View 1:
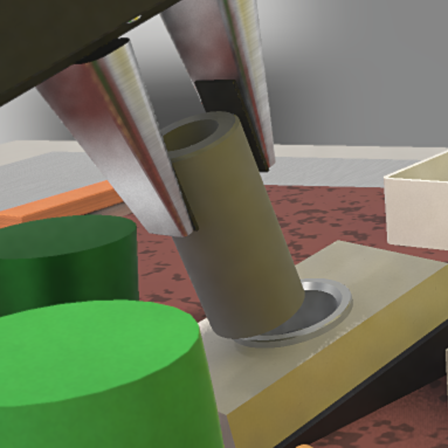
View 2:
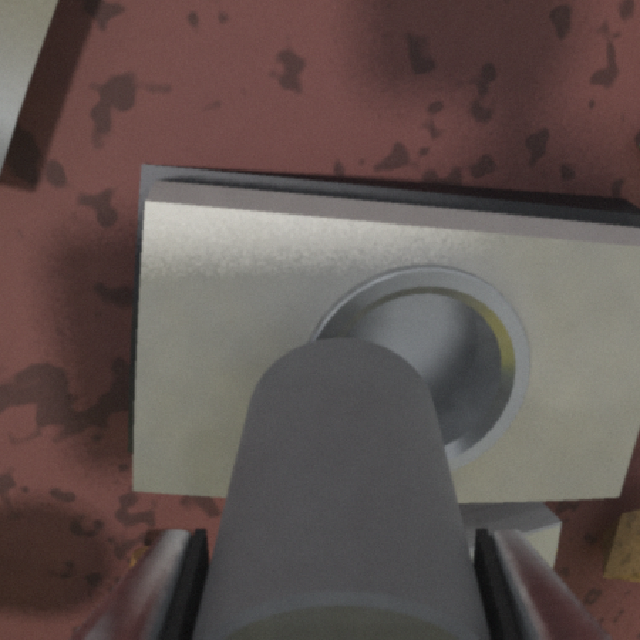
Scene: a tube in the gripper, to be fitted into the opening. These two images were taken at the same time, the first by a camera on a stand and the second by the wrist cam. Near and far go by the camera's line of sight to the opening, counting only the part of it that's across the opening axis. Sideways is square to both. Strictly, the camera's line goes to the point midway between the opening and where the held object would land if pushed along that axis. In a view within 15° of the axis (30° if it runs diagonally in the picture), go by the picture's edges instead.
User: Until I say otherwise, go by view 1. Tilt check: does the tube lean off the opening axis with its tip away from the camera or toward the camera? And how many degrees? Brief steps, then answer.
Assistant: If it were straight, the tube would be seen about 65° from end-on
It's seen about 60° from end-on
Its rear end leans 65 - 60 = 5° toward the camera, so its tip points away from the camera
So: away, 5°
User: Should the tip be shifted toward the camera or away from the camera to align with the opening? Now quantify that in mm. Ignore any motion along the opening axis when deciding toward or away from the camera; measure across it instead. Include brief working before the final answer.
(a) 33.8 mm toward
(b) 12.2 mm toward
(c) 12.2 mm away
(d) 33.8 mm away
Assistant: View 1: tip at (257, 307), opening at (288, 307)
View 2: tip at (341, 424), opening at (420, 382)
Let g be the gap along the axis, d the offset away from view 1's camera, and s the offset to the right in view 1
s ≈ -9.5 mm
In view 1 it looks 2.4 mm out along the axis: 0.9 g + 0.43 d + 0.01 s = 2.4
In view 2 it looks -14.6 mm across the axis (right is positive): 0.94 d + 0.33 s = -14.6
Solving: g = 8.6 mm, d = -12.2 mm
So: c
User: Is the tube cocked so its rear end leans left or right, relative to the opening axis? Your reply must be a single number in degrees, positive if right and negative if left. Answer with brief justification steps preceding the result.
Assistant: Tip at (257, 307)
50 mm back along its center line: (201, 169)
If it were straight, that would be at (218, 158)
The difference has a component of 19.4 px left
At about 3.45 px/mm, that's 19.4 / 3.45 = 5.6 mm
Its rear end leans asin(5.6 / 50) = 6° that way, so its tip points right
So: -6
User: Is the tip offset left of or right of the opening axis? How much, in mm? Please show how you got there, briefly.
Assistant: Tip at (257, 307), opening at (288, 307)
Gap along the axis ≈ 8.6 mm
Pushed straight in, it lands at (263, 331)
Its miss has a component of 29.9 px left
Scale that way ≈ 3.14 px/mm
Offset = 29.9 / 3.14 = 9.5 mm
So: left, 9.5 mm
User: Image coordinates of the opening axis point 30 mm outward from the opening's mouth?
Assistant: (268, 224)
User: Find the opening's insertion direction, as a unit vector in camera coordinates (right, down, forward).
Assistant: [0.19, 0.93, 0.33]
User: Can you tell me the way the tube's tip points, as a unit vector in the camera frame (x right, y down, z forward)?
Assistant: [0.28, 0.86, 0.42]
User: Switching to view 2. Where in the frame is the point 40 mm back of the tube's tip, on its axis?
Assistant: (341, 578)
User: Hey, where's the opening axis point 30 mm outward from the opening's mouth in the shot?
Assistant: (470, 469)
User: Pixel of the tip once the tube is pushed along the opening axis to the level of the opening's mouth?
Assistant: (334, 401)
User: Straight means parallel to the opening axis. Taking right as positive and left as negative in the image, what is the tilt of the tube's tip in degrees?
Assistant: 8°
